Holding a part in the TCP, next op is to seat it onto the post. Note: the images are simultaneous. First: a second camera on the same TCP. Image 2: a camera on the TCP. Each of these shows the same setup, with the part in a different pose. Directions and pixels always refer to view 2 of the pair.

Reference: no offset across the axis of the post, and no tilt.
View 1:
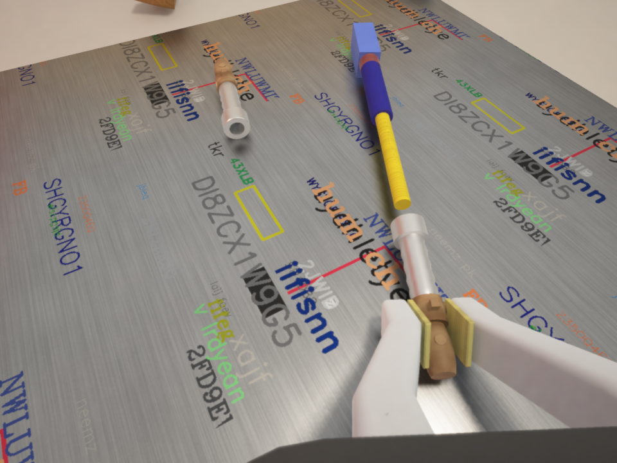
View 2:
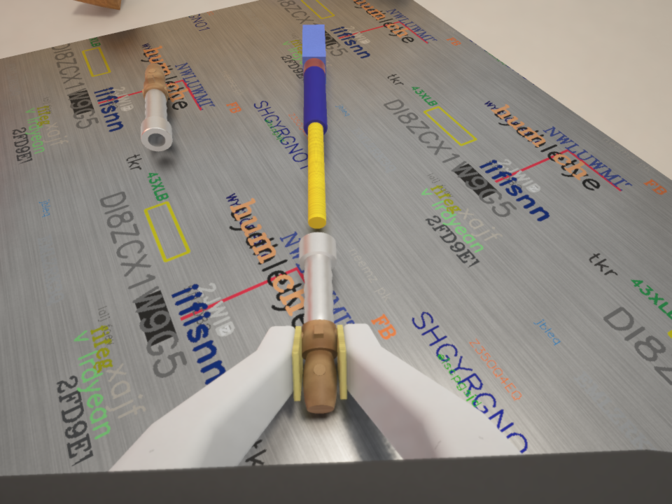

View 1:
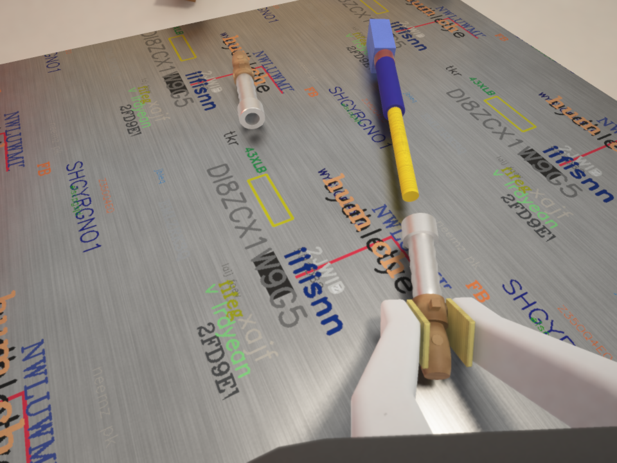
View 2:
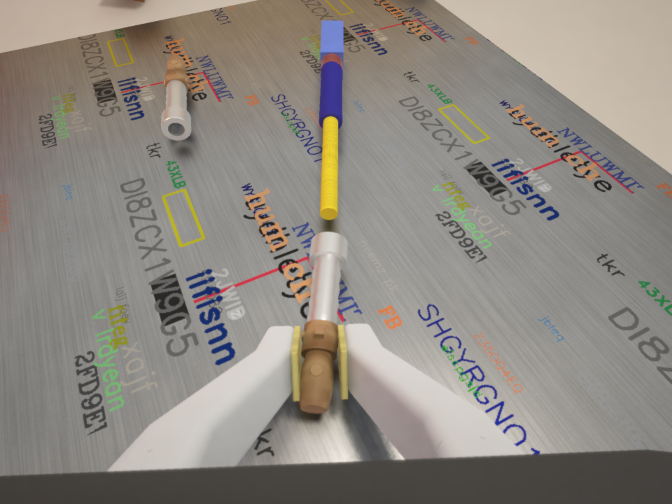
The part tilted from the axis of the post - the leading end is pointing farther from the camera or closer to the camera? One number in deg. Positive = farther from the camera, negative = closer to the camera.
0
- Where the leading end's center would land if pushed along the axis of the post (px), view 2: (330, 211)

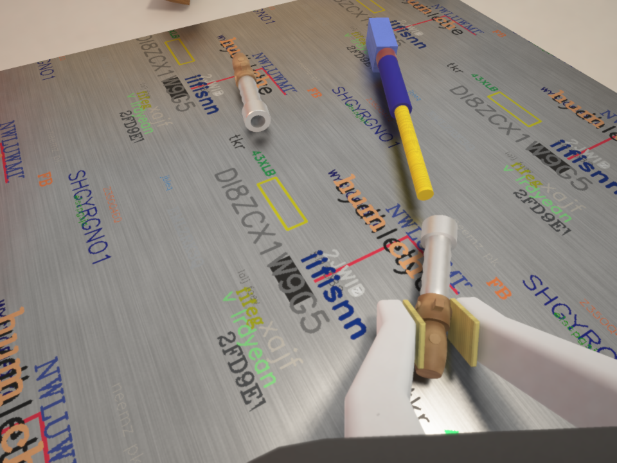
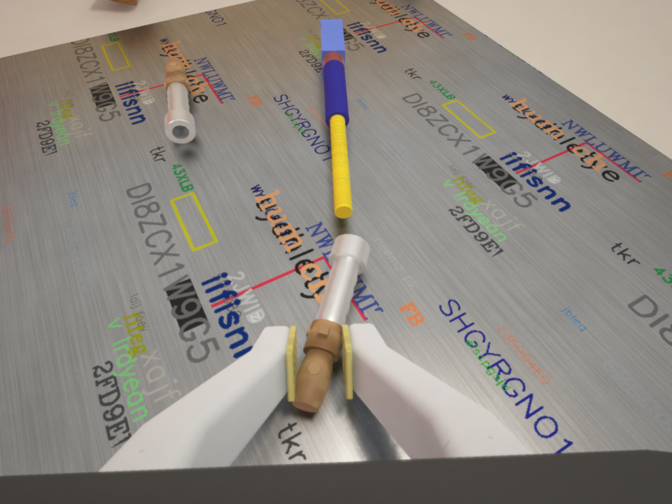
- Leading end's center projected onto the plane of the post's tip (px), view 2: (349, 213)

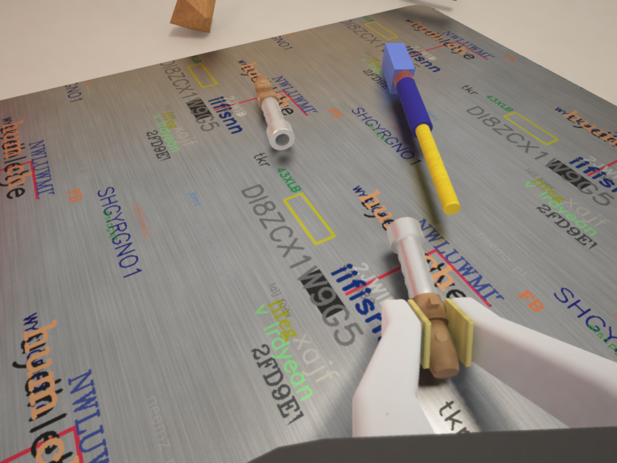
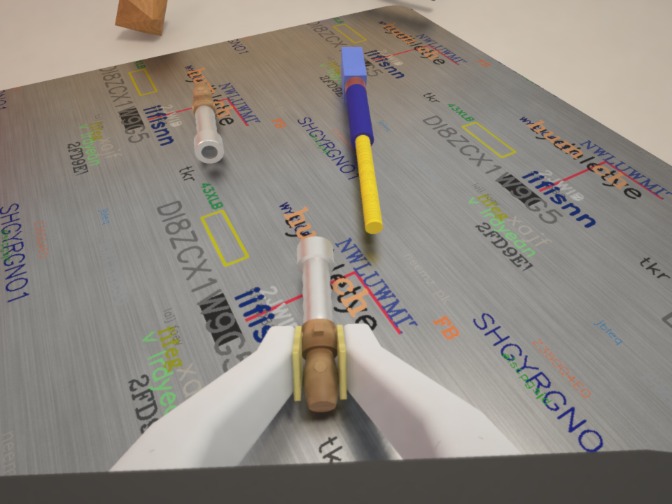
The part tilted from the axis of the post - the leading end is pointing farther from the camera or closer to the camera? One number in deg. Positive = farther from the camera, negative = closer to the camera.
0
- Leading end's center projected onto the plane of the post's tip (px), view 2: (314, 228)

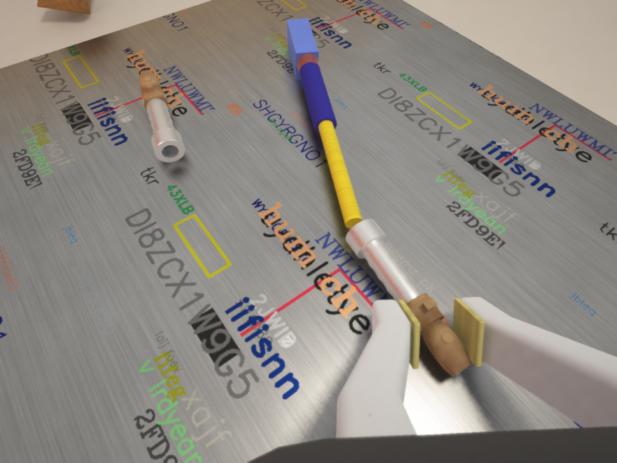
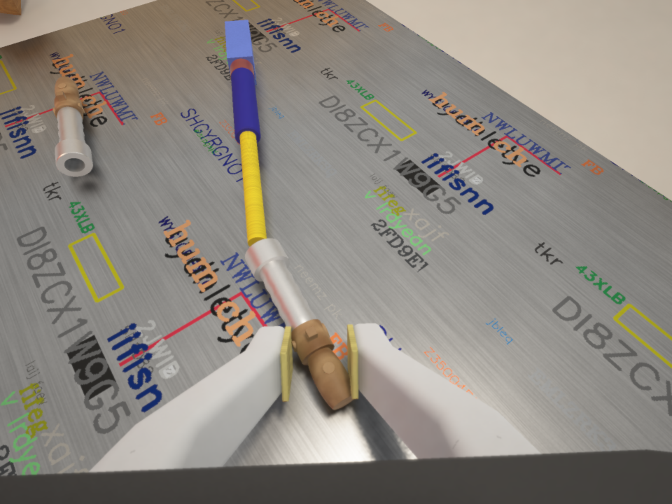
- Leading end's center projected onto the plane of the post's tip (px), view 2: (261, 242)

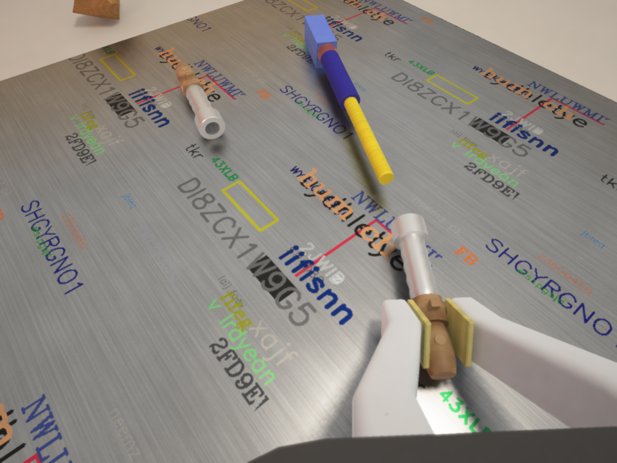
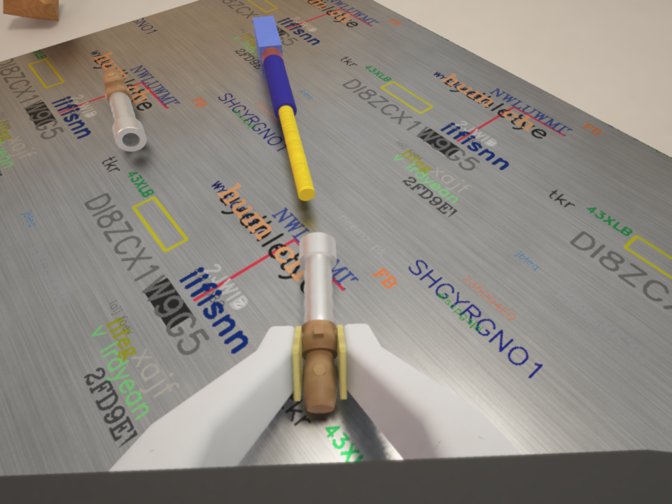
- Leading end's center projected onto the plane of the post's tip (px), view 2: (304, 192)
